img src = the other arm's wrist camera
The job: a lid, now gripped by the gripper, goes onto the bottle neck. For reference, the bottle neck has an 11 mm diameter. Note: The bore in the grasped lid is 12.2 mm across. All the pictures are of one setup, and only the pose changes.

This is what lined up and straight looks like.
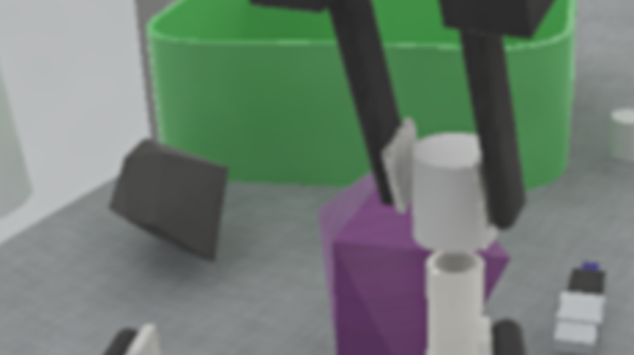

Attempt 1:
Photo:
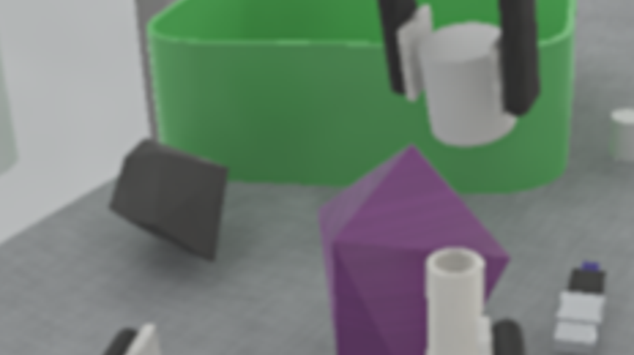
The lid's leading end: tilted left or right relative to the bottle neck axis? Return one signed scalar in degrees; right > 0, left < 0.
8

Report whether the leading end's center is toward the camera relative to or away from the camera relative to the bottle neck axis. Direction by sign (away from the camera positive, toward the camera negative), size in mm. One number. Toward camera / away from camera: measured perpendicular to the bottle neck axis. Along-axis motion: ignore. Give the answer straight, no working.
8.0
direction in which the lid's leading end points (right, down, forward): [0.12, 0.79, 0.60]
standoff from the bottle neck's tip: 26.5 mm

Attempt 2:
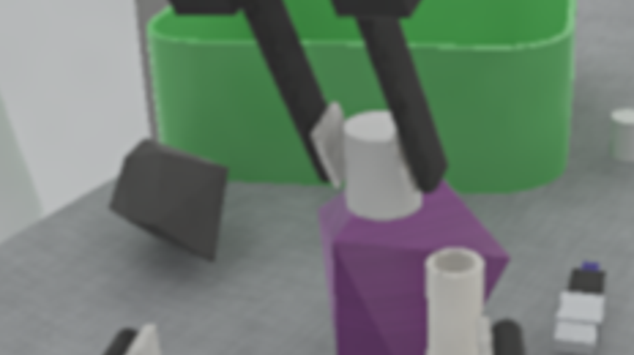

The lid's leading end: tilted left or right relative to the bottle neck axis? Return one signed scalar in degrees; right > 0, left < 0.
-1

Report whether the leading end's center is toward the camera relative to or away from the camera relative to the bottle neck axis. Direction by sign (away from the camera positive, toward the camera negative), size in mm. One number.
21.9
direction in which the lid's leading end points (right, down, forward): [-0.02, 0.87, 0.49]
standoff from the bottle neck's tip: 2.9 mm

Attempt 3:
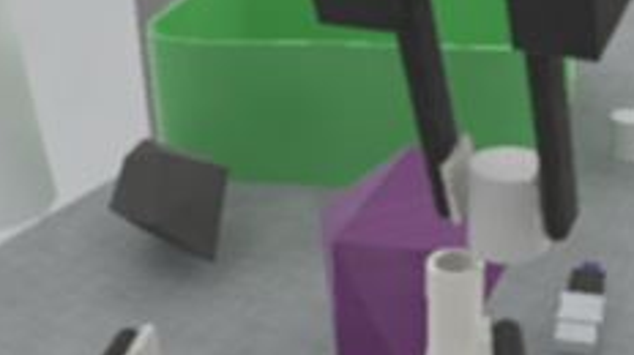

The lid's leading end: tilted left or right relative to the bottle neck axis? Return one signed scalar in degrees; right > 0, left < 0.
0

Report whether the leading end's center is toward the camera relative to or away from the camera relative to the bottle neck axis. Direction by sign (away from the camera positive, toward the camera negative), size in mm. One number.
4.9
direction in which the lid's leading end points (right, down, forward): [-0.01, 0.88, 0.48]
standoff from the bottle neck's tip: 1.3 mm

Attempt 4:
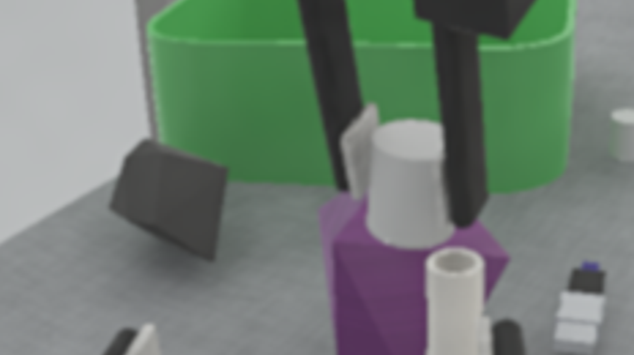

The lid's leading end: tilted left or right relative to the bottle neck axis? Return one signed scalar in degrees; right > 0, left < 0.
-5

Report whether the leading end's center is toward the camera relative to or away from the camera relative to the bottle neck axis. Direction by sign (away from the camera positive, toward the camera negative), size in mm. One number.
-7.7
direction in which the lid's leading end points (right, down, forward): [-0.10, 0.85, 0.52]
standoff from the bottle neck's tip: 12.2 mm

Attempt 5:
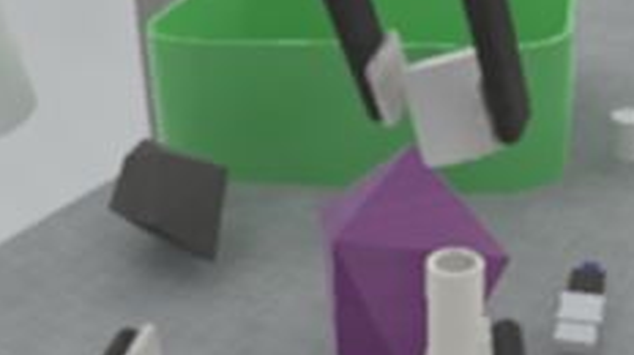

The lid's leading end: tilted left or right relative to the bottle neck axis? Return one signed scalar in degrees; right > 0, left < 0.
15

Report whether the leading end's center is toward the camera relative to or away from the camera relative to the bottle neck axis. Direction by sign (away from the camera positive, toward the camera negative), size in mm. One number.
-4.1
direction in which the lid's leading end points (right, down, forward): [0.26, 0.93, 0.25]
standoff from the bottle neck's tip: 25.6 mm

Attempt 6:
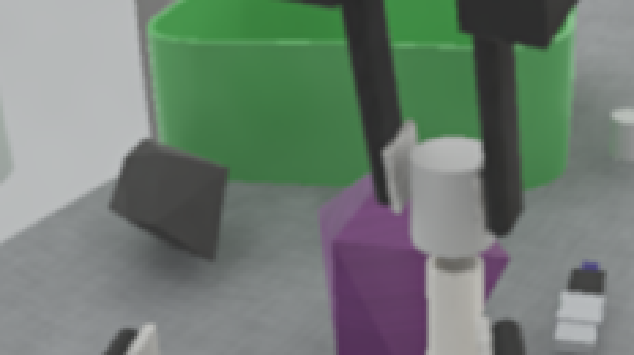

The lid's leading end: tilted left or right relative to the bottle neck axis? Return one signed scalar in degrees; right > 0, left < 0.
0

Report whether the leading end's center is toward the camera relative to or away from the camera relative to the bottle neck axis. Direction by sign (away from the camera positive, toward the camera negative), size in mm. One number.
-0.1
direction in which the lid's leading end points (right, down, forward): [0.00, 0.88, 0.48]
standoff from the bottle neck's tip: 5.5 mm
